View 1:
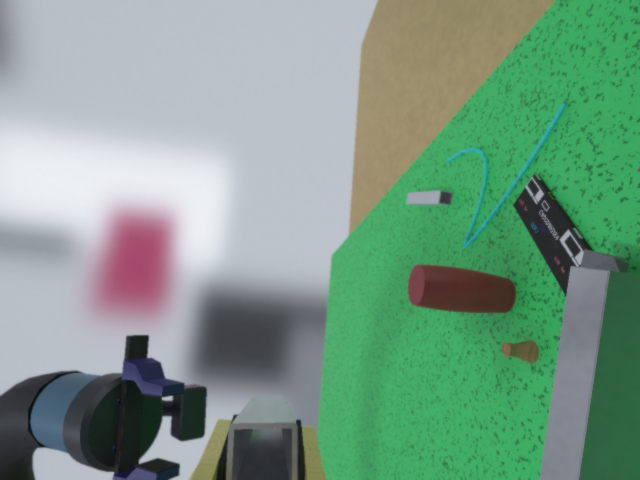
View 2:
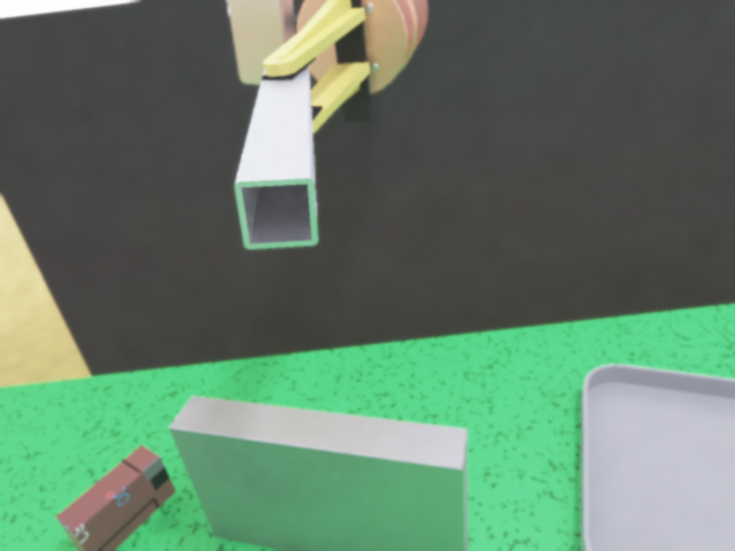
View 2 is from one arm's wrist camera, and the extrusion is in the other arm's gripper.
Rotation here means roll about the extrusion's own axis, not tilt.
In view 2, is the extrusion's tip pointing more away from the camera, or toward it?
toward
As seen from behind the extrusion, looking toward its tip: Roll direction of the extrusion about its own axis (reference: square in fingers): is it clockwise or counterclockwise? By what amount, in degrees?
counterclockwise, 5°
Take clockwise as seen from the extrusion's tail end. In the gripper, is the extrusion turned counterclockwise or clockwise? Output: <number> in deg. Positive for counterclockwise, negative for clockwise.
+5
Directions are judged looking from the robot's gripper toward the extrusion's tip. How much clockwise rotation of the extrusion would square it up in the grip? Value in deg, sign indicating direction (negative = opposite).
+5
